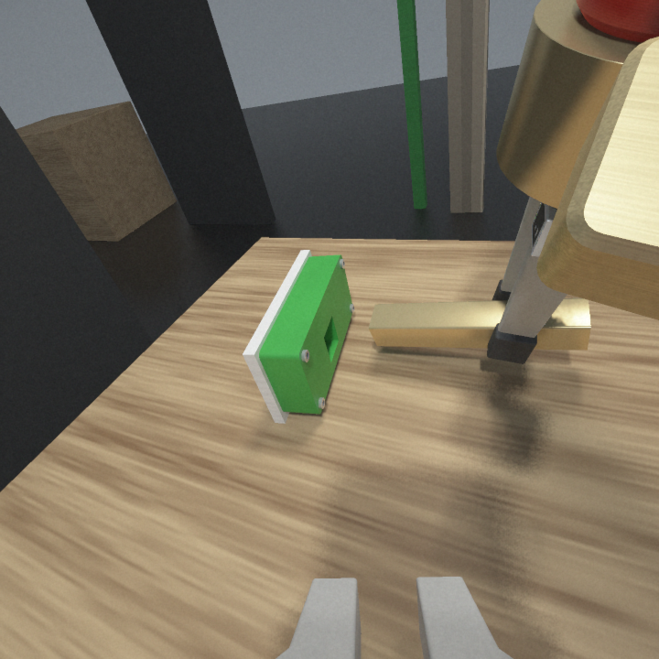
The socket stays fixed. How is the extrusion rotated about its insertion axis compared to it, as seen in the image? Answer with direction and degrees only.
counterclockwise 13 degrees
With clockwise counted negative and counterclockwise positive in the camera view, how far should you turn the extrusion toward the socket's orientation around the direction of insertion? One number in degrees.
-13°
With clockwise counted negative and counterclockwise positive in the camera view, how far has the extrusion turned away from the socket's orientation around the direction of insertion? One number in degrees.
+13°
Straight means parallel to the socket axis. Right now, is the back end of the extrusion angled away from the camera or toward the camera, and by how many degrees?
Toward the camera, 9 degrees
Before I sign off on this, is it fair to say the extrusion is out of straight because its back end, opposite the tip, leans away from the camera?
No
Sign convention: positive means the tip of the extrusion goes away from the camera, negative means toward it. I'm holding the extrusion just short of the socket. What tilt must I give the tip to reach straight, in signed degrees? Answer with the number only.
-9
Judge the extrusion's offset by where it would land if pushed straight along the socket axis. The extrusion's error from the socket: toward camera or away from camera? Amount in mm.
Away from camera, 11 mm.
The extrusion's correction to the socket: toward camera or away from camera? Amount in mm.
Toward camera, 11 mm.
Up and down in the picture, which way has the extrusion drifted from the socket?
Up
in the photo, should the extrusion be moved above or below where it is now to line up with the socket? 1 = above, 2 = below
2
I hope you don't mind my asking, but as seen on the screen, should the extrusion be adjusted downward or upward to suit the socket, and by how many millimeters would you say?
Downward, 9 mm
